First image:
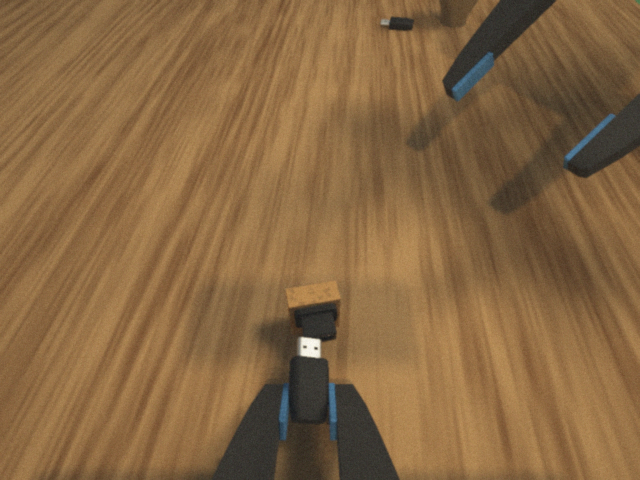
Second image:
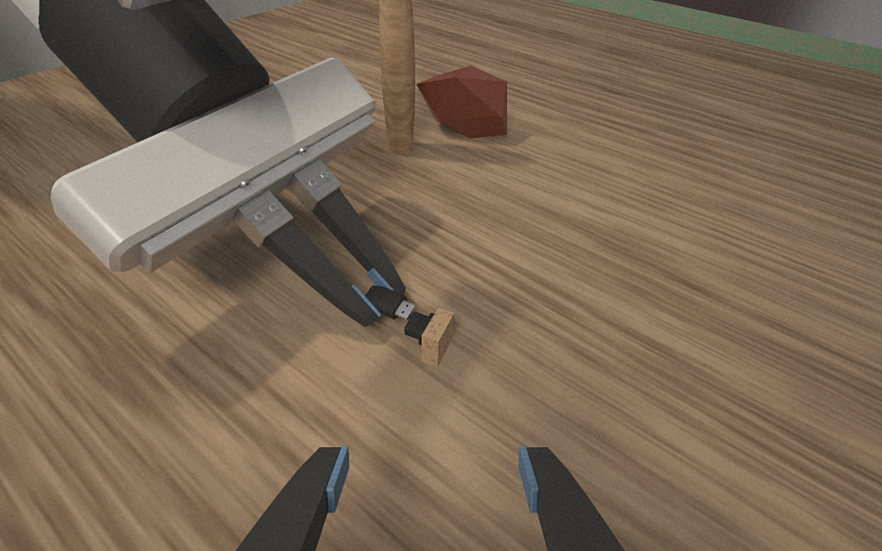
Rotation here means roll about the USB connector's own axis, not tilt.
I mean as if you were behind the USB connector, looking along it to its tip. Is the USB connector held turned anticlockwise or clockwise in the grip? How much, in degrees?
19° clockwise

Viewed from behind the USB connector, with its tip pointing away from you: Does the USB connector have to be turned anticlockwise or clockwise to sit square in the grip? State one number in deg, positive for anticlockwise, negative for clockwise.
19

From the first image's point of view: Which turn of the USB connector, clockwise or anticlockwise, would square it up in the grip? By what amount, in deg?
19° anticlockwise

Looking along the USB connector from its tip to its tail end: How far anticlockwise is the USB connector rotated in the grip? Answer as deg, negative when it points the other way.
19
